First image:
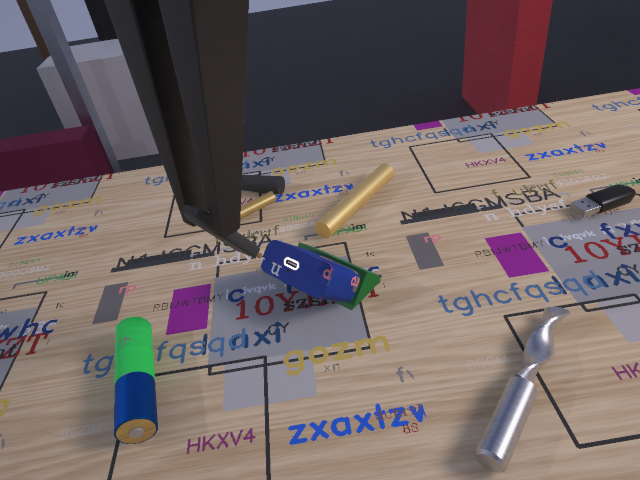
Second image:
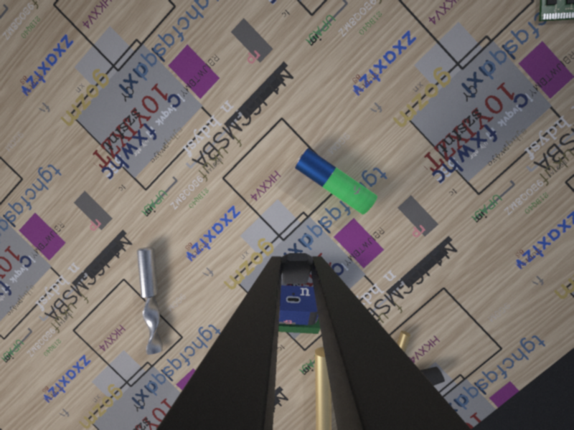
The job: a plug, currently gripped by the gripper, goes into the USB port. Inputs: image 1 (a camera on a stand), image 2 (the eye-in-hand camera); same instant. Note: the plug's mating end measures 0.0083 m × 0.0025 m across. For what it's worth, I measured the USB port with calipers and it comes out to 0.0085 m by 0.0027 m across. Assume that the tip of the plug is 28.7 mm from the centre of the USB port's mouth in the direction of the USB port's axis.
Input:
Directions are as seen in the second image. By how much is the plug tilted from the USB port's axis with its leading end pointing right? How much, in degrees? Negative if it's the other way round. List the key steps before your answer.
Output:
Leading end at (294, 281)
30 mm back along its center line: (296, 268)
If it were straight, that would be at (295, 256)
The difference has a component of 0.8 px right
At about 1.91 px/mm, that's 0.8 / 1.91 = 0.4 mm
Its tail end leans asin(0.4 / 30) = 1° that way, so its leading end points left
So: -1

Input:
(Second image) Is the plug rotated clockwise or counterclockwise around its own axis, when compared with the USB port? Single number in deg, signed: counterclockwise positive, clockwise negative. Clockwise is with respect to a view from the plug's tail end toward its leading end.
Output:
3

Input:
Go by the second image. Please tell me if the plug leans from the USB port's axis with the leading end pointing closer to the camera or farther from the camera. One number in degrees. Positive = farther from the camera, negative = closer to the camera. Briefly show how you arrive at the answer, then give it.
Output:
If it were straight, the plug would be seen about 26° from end-on
It's seen about 13° from end-on
Its tail end leans 26 - 13 = 13° closer to the camera, so its leading end points farther from the camera
So: 13

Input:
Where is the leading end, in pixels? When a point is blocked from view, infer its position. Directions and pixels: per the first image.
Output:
(256, 254)

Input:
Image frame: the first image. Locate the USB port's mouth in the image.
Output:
(291, 263)

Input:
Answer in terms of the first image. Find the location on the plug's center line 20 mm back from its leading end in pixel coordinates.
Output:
(231, 238)

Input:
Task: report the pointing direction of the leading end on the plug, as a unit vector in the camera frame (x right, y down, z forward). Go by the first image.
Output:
[0.45, 0.39, 0.80]

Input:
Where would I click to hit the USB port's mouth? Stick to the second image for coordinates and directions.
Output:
(293, 299)

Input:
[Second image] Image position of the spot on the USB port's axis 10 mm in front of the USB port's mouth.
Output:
(293, 293)

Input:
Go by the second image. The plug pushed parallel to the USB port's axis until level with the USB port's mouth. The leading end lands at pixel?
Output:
(294, 299)

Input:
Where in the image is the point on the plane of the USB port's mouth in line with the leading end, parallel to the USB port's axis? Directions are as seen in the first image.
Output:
(290, 263)

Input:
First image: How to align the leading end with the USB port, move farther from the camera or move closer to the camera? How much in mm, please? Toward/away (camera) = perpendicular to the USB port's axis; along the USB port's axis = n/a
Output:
0.6 mm closer
